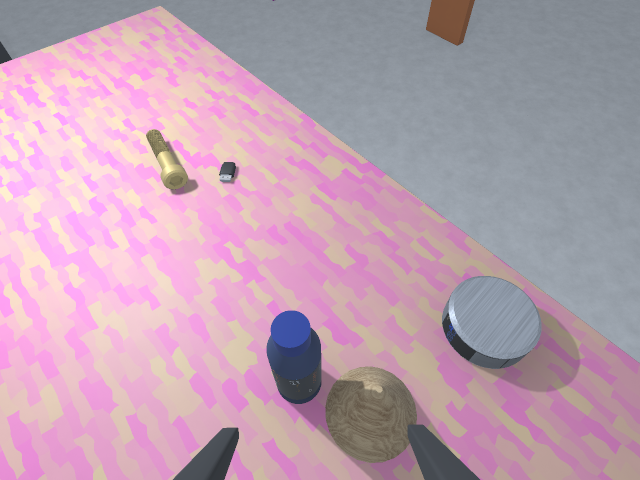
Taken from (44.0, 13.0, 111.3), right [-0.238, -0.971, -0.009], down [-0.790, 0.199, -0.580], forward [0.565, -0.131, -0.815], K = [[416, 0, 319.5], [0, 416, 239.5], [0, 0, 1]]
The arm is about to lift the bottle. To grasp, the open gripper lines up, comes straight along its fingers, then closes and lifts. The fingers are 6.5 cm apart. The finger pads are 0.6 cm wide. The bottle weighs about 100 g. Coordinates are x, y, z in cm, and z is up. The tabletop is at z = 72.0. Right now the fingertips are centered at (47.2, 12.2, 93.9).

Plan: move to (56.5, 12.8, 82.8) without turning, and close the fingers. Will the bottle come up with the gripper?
Yes

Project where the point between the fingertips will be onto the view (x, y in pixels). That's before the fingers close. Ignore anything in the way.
(284, 331)

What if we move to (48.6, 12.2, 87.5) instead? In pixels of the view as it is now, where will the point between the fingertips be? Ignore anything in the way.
(317, 429)
